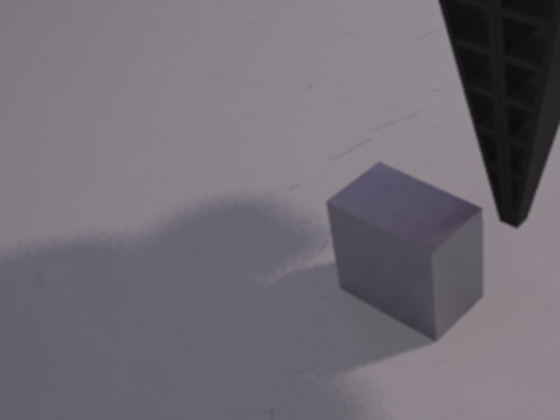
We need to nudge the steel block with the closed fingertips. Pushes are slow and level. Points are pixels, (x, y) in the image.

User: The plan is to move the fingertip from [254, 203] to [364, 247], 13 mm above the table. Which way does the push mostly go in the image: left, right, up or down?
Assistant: right

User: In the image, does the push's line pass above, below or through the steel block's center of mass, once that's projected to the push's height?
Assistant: Through it

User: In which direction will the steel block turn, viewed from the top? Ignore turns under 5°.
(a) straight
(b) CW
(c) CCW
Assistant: a
